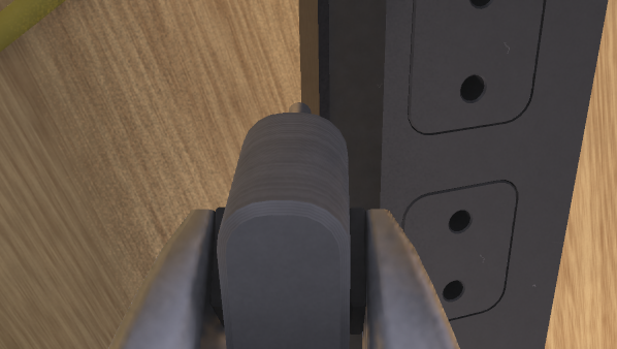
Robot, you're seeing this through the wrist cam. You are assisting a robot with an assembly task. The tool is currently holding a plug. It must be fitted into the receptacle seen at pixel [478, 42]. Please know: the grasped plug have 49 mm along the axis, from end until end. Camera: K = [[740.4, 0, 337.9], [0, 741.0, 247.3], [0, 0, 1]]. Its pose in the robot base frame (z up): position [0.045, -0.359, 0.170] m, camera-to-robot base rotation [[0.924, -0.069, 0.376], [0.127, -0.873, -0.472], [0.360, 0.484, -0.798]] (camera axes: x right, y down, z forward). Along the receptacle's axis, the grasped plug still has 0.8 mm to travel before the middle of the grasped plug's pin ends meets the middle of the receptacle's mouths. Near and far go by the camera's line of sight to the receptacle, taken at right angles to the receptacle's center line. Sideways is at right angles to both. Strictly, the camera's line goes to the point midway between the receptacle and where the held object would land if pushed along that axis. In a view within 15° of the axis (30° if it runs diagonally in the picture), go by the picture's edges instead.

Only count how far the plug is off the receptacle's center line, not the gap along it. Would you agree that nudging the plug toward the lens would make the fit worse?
Yes
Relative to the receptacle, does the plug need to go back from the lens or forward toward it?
Back from the lens, 16.6 mm.
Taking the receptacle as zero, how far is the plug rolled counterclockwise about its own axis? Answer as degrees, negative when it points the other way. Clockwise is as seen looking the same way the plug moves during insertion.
0
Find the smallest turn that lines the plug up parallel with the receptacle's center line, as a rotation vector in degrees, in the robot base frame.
[-3, 21, 0]
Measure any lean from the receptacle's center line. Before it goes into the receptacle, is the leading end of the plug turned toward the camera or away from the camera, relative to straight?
away
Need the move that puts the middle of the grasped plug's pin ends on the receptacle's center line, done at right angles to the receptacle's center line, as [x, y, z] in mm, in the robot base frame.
[34.7, 23.6, 0.0]
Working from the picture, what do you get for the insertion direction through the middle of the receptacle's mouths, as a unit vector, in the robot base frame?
[0.00, 0.00, -1.00]
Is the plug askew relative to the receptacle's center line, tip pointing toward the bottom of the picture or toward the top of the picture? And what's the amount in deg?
Up, 14°
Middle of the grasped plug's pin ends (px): (301, 159)
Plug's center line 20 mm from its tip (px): (295, 208)
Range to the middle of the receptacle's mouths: 15.4 cm
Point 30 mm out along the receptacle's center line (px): (570, 89)
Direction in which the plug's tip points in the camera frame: [0.00, -0.52, 0.85]
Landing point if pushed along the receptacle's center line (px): (299, 157)
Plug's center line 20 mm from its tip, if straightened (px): (338, 204)
